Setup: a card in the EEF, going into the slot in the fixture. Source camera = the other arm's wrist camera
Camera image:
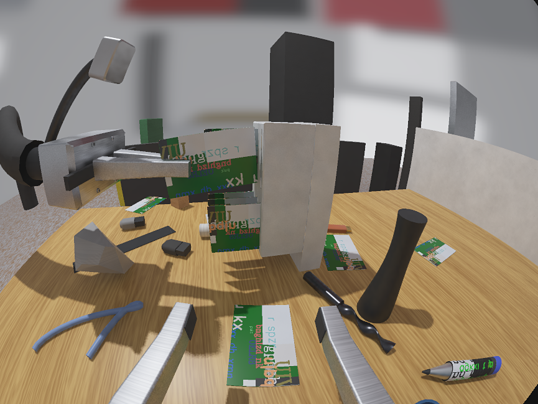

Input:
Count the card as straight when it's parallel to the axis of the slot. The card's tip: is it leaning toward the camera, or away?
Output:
away
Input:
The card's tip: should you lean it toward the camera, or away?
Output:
toward
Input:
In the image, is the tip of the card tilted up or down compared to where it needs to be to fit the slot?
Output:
up
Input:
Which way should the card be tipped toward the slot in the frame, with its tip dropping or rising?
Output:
dropping
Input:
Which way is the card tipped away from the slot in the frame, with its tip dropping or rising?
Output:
rising
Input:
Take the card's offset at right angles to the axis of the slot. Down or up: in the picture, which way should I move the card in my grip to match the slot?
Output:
down
